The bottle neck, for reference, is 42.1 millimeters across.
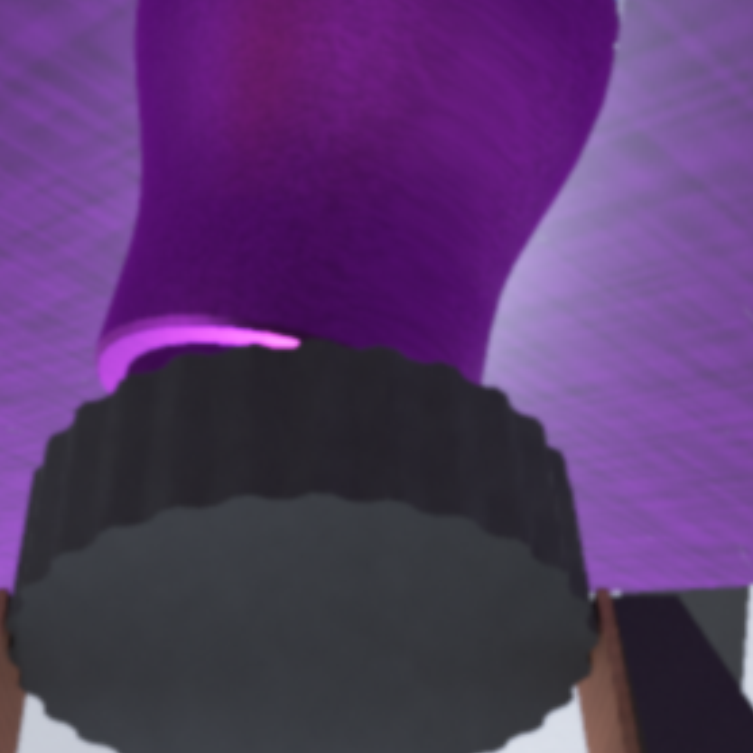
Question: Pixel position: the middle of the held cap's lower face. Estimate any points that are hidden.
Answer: [301, 518]

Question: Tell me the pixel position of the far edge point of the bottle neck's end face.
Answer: [266, 473]

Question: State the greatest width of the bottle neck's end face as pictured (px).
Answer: 373 px

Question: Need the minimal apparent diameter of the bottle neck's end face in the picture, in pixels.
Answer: 135 px

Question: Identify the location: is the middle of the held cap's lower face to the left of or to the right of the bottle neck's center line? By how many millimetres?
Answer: Right, 5 mm

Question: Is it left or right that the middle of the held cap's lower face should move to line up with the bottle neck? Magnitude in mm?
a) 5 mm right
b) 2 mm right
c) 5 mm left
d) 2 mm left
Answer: c

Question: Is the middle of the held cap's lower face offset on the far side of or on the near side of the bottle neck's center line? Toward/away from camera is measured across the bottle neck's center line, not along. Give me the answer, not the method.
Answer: Near side

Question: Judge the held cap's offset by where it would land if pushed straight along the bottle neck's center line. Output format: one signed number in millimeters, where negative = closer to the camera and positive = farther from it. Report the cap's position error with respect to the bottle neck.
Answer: -19

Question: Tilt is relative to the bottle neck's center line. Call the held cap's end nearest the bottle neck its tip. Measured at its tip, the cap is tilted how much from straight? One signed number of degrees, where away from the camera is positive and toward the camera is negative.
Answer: +18°

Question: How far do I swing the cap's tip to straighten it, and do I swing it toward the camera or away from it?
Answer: 18°, toward the camera

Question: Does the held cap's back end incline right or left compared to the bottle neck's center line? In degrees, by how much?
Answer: Right, 11°

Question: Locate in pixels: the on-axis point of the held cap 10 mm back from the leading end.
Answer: [301, 616]

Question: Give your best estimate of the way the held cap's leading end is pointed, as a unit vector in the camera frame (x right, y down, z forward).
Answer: [0.00, -0.72, 0.70]

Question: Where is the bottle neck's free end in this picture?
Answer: [278, 415]

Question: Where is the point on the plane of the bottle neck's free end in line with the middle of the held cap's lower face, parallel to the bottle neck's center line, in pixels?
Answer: [338, 359]

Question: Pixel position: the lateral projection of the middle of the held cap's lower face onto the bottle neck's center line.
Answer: [242, 558]
